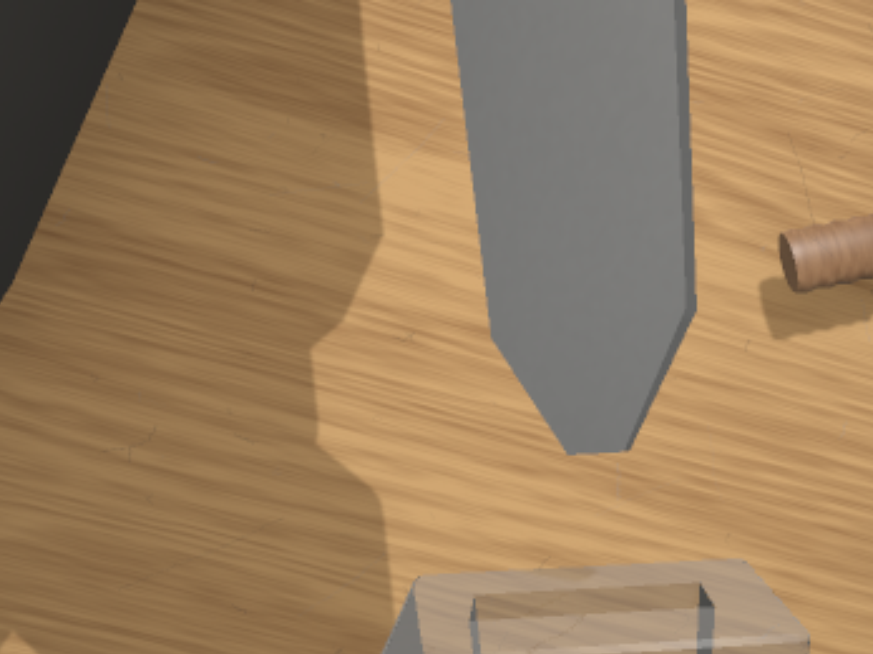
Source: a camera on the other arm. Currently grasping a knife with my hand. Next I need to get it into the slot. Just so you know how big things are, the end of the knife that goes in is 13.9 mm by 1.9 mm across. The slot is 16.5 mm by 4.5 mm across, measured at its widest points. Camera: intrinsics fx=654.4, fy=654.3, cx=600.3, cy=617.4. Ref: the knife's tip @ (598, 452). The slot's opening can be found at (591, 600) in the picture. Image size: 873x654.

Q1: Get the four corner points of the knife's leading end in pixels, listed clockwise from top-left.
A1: (567, 455), (574, 453), (629, 450), (623, 451)
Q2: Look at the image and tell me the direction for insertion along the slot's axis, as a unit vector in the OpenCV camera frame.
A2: [0.02, 0.91, 0.42]
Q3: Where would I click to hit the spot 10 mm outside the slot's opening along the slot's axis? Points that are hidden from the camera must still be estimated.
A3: (587, 456)
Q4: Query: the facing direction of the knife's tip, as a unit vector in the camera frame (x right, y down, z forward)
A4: [0.08, 0.95, 0.29]
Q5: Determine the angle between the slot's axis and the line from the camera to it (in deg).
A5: 67
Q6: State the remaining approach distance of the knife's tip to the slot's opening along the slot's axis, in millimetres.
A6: 10 mm
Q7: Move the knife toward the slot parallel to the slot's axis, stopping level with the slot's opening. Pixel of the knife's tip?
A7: (601, 585)
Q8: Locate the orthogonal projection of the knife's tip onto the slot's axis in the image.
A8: (587, 461)
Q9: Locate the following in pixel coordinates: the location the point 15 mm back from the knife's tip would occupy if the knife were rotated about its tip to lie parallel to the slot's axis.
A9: (592, 191)
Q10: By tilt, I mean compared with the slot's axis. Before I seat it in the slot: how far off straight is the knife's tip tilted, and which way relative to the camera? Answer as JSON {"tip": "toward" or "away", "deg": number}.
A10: {"tip": "toward", "deg": 8}
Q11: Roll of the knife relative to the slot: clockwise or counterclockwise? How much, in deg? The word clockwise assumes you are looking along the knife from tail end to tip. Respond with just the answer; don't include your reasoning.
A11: 32° clockwise
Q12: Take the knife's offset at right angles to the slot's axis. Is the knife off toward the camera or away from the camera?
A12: away from the camera
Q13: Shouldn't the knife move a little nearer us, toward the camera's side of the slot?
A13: Yes
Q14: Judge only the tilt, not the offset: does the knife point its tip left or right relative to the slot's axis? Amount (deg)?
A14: 3° right
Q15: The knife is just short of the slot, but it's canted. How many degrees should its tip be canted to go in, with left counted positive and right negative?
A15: +3°
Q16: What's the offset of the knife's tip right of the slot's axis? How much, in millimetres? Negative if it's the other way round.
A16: 1
